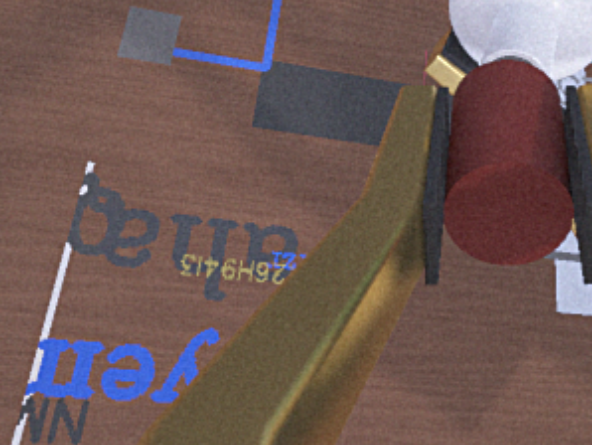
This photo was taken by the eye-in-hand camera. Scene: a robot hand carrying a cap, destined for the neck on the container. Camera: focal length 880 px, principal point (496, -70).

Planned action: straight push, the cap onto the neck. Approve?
Not yet. Tilt the cap's tail end 8° left, pivoting on its leading end. Then guide it straight on.

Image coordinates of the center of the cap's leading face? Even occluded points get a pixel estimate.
(506, 105)

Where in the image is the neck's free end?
(512, 81)

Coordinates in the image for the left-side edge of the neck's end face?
(477, 72)

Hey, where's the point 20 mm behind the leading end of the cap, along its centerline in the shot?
(508, 191)

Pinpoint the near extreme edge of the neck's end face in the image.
(519, 51)

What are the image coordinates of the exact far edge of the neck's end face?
(505, 110)

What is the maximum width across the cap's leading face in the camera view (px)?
109 px

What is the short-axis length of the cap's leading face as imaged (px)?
91 px

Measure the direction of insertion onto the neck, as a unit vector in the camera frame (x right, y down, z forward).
[0.15, -0.39, 0.91]

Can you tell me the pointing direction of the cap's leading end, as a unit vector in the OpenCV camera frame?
[0.00, -0.40, 0.92]

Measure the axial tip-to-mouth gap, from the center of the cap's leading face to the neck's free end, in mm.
7.0 mm

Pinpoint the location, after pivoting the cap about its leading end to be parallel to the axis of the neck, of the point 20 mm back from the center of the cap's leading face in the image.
(486, 190)

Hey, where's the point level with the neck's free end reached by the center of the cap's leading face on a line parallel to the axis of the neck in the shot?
(512, 81)
